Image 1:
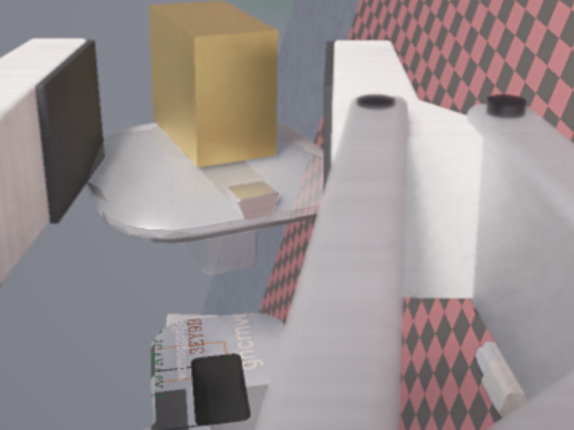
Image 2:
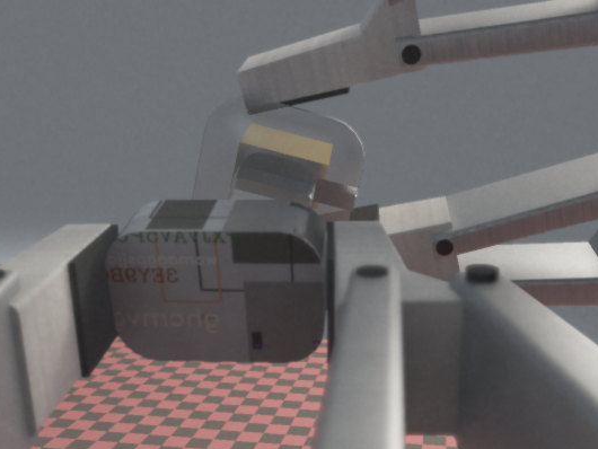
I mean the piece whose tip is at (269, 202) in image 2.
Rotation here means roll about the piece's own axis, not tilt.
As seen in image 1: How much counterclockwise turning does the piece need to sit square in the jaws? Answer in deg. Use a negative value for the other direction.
-27

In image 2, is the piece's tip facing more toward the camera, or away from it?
Toward
